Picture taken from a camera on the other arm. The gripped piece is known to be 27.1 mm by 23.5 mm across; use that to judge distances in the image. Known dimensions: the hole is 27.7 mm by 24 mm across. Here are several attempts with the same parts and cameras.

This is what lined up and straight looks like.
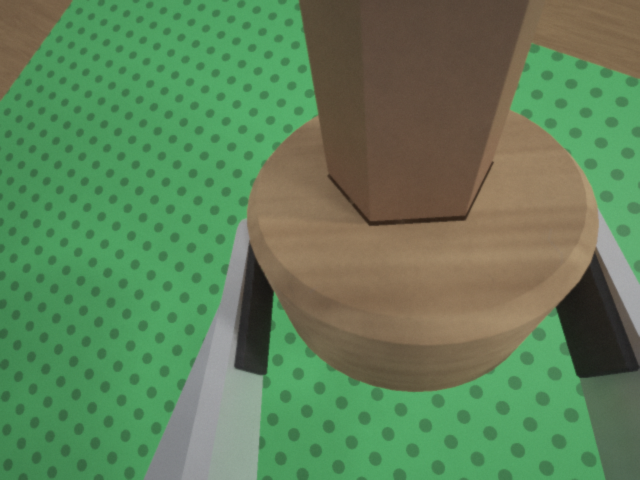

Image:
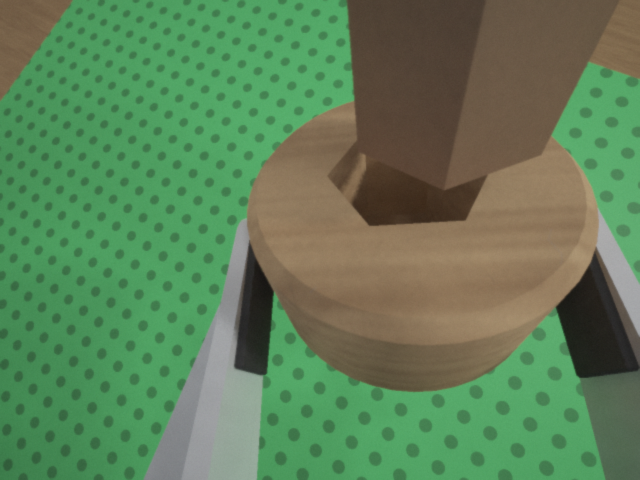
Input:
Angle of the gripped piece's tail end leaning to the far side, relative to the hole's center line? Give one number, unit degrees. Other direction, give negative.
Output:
-2.5
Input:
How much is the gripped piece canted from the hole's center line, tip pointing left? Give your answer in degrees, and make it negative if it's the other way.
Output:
+0.5
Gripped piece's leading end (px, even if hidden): [443, 126]

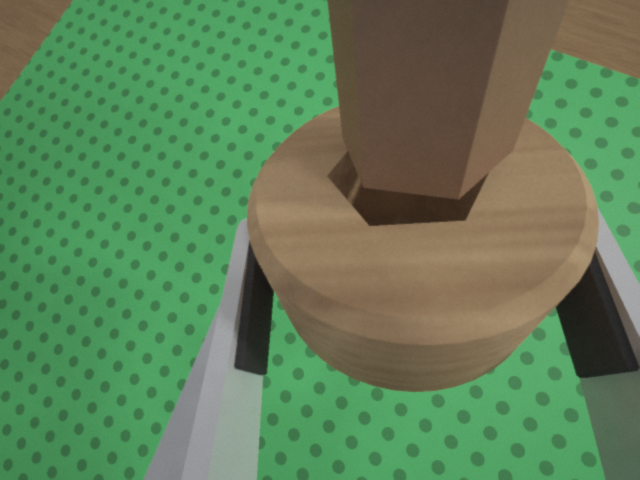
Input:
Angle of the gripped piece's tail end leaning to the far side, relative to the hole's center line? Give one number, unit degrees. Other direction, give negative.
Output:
+0.8
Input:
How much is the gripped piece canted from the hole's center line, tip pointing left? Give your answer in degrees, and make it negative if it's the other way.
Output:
-0.1
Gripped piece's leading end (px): [420, 147]

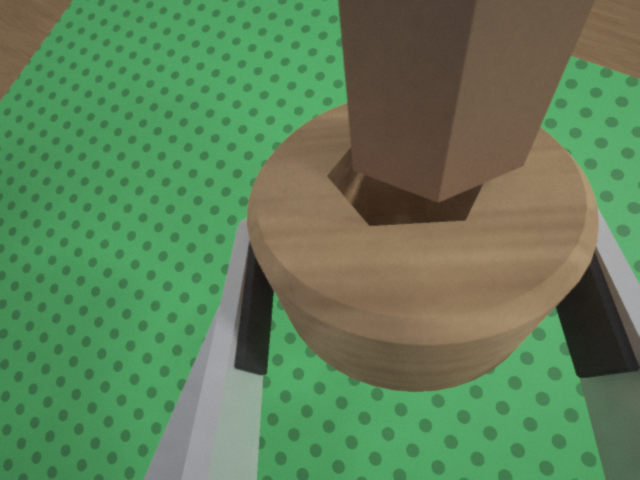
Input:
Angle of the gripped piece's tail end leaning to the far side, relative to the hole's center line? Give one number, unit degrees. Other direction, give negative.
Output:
0.0
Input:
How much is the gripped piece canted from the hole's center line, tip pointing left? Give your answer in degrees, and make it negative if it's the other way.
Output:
0.0
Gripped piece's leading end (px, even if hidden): [430, 143]

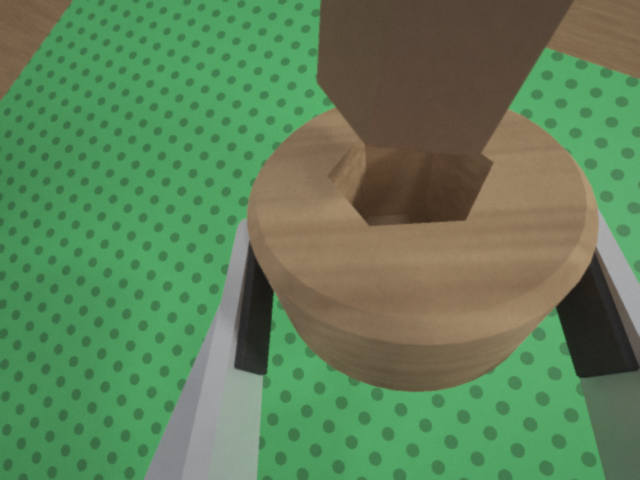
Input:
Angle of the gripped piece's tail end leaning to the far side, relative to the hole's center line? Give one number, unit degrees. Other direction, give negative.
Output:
-1.8
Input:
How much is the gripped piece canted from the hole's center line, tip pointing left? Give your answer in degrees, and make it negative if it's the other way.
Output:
+12.4
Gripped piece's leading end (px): [413, 97]

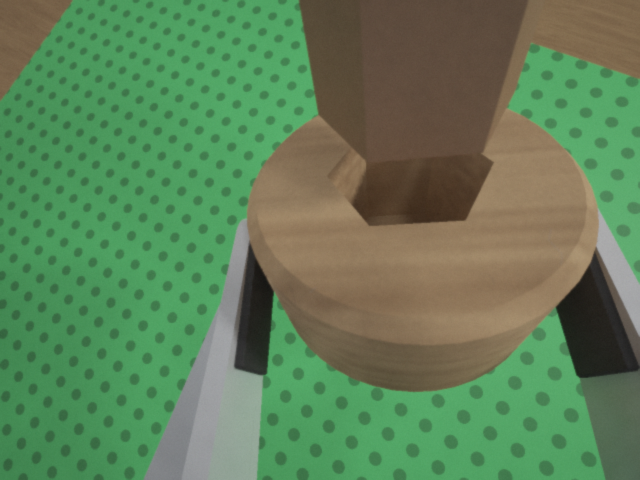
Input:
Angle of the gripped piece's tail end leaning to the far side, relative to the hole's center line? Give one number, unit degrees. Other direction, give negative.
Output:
-0.2
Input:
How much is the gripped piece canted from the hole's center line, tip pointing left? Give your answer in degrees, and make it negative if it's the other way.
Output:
0.0
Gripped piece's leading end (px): [411, 108]

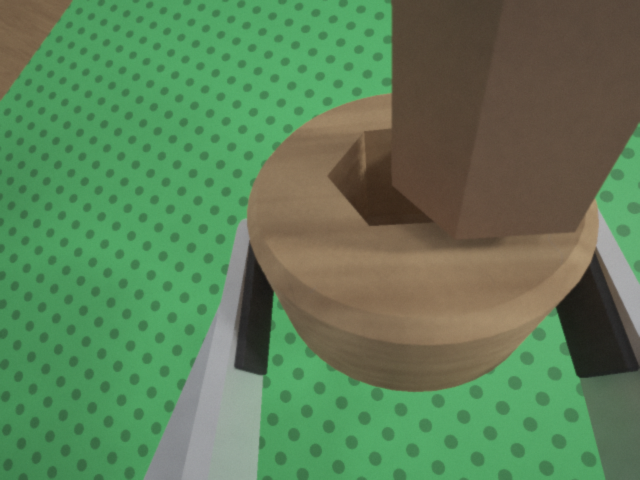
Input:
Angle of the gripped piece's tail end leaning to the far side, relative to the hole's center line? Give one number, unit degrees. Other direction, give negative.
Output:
+4.4
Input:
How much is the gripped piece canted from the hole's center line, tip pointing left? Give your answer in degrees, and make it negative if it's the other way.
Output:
-2.3
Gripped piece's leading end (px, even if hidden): [485, 180]
